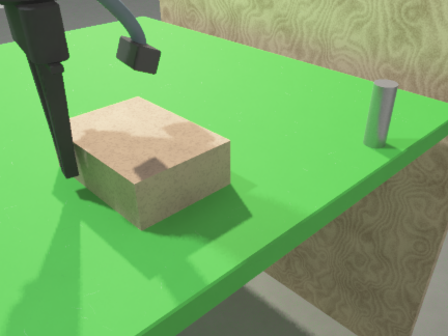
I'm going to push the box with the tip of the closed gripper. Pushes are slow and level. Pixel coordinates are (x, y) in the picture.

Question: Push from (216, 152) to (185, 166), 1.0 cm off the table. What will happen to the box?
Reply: It slides, and turns clockwise by about 15° (seen from above).
